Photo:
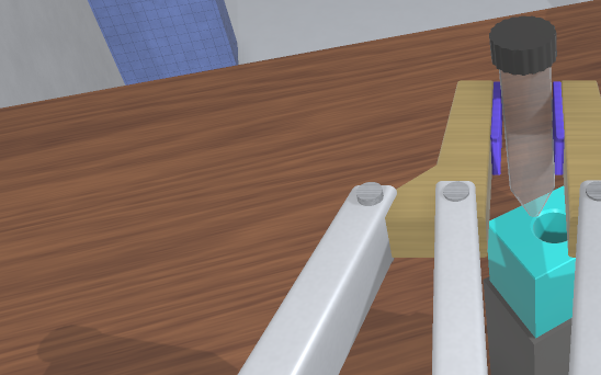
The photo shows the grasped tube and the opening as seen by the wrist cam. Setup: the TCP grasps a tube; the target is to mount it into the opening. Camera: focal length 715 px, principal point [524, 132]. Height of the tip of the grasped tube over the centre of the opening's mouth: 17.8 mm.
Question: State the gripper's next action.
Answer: Swing the tube's upper end 2.1° to the right, pivoting on its leading end. Move the tube 5.2 mm to the right and 12.9 mm away from the viewer. Then push it straight in.
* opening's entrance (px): [554, 225]
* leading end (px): [534, 213]
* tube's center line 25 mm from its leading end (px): [529, 135]
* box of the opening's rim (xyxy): [532, 210, 575, 241]
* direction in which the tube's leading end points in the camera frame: [0.05, 0.78, 0.63]
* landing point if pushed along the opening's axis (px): [534, 261]
